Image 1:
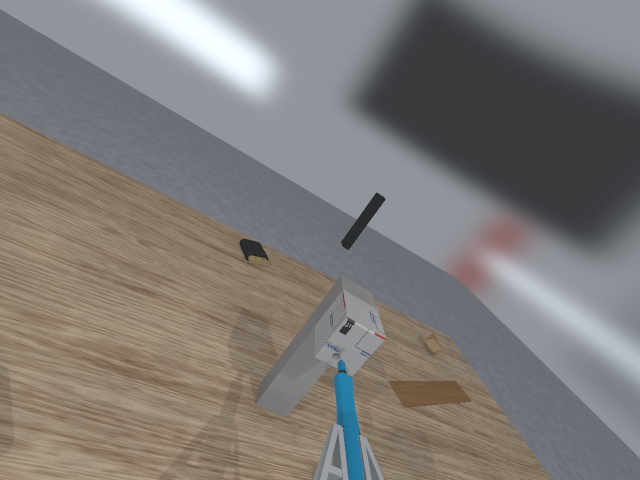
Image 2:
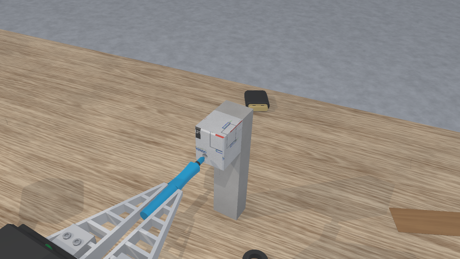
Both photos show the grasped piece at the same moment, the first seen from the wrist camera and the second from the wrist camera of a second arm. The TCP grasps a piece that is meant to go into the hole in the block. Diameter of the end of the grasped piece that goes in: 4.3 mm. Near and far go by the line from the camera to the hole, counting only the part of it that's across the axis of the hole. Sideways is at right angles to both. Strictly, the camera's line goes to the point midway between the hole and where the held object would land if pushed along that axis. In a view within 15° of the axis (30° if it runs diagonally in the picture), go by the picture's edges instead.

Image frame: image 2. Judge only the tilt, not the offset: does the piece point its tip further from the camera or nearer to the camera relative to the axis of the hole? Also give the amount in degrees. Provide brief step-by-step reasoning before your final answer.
Tip at (203, 157)
50 mm back along its center line: (161, 199)
If it were straight, that would be at (160, 199)
The difference has a component of 0.3 px nearer to the camera
At about 0.82 px/mm, that's 0.3 / 0.82 = 0.4 mm
Its rear end leans asin(0.4 / 50) = 0° that way
Answer: 0°
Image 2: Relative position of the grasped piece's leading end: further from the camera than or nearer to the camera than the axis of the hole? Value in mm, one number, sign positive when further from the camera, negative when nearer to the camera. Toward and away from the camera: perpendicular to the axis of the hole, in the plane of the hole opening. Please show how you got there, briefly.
Image 2: tip at (203, 157), hole at (204, 156)
Image 1: tip at (341, 360), hole at (336, 356)
Let g be the gap along the axis, d the offset away from image 2's camera, and s the offset downward in image 2
s ≈ 0.1 mm
In image 2 it looks 1.5 mm out along the axis: 0.77 g + 0.64 d = 1.5
In image 1 it looks 2.3 mm across the axis (right is positive): -0.94 d + 0.33 s = 2.3
Solving: g = 4.0 mm, d = -2.4 mm
Answer: -2.4
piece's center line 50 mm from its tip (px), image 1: (352, 467)
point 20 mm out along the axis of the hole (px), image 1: (338, 388)
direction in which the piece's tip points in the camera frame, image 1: [0.01, -0.35, 0.94]
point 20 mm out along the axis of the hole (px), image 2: (189, 171)
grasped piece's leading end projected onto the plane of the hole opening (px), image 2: (206, 154)
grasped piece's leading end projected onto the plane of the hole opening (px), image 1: (340, 355)
